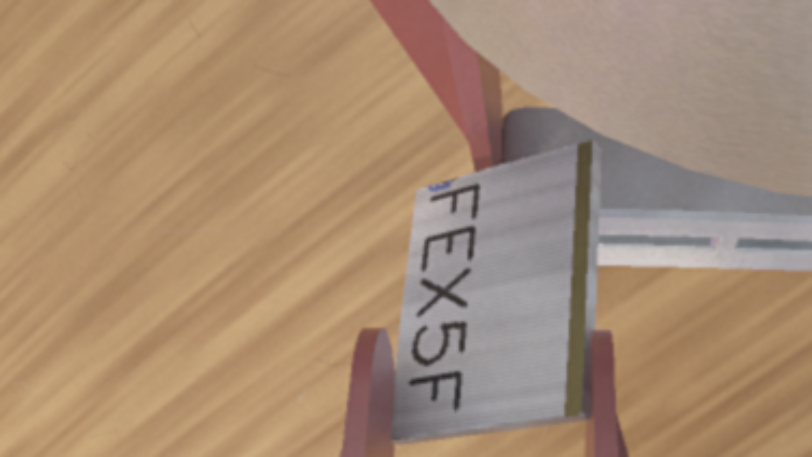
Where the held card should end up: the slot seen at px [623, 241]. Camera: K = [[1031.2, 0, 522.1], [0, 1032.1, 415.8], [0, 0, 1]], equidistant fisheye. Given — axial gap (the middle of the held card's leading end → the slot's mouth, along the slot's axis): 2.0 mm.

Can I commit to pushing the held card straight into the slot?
Not yet. Tilt the held card's rear end 2.5 deg right, pivoting on its leading end. Roll it 30.5 deg clockwise, as seen from its rear end. Shift the held card 15 mm right and 21 mm to the far side. Then guide it straight in.
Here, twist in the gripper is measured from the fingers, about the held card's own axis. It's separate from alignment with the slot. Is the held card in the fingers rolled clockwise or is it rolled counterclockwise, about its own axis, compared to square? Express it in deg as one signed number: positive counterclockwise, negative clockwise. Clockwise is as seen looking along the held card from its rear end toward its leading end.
30.5
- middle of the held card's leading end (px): (505, 168)
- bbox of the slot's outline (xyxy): [530, 234, 716, 249]
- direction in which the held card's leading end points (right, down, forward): [0.06, -0.94, 0.33]
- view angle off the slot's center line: 61.4 deg
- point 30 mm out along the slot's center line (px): (627, 455)
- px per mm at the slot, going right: 7.4
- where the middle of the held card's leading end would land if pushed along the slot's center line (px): (505, 154)
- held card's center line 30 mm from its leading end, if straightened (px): (497, 413)
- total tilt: 2.5 deg
